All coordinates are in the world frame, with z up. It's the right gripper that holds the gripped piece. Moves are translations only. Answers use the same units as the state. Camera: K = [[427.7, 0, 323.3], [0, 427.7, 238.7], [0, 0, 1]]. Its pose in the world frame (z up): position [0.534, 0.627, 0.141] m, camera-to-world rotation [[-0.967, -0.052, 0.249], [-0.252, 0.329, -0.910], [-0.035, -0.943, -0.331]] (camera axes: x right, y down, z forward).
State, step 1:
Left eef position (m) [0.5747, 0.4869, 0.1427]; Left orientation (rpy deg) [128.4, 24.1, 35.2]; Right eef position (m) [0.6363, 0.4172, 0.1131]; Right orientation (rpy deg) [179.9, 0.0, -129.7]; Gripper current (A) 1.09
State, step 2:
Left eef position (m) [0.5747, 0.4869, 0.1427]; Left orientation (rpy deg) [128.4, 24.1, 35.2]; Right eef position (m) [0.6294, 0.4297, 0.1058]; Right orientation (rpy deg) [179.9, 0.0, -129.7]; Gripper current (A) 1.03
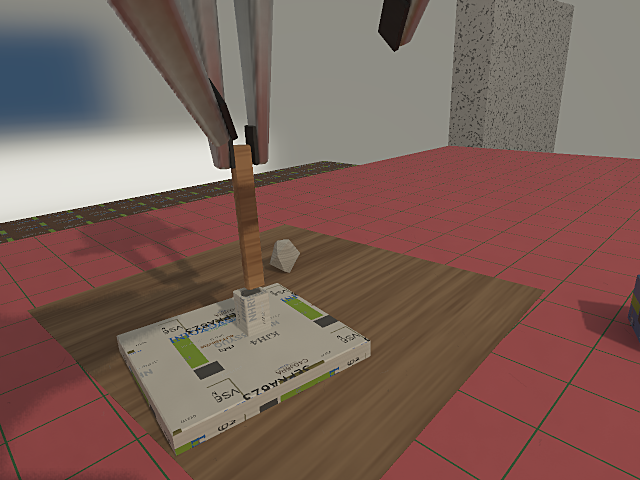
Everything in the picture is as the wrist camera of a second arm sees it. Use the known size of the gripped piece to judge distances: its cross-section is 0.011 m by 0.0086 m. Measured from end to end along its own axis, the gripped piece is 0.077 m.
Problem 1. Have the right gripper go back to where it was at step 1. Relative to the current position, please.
[0.0069, -0.0125, 0.0073]

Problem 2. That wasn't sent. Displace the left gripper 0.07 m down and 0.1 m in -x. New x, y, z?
[0.4747, 0.4869, 0.0727]
